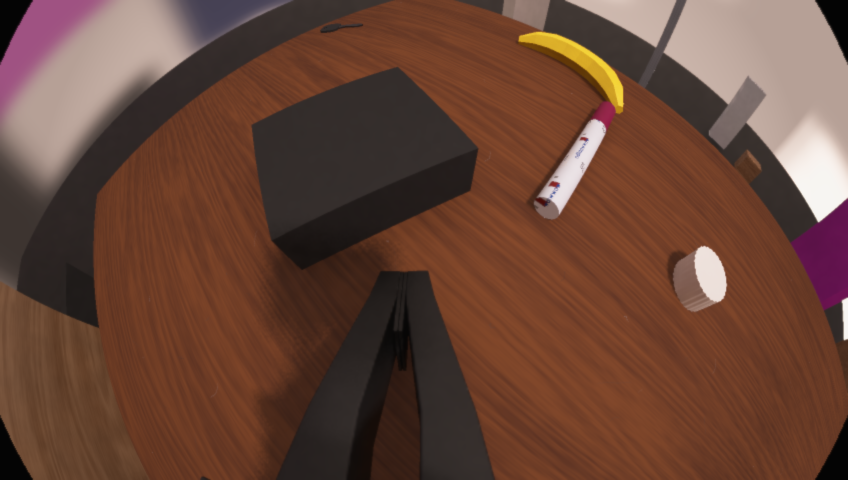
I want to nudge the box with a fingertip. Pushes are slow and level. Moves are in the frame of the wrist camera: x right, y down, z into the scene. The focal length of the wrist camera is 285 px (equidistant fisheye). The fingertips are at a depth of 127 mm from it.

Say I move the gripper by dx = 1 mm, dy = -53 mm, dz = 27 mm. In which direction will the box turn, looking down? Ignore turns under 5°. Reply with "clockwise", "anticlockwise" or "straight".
anticlockwise

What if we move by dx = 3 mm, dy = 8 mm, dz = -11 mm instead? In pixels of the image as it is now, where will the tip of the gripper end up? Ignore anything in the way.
(411, 316)

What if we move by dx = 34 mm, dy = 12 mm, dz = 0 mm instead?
(478, 316)
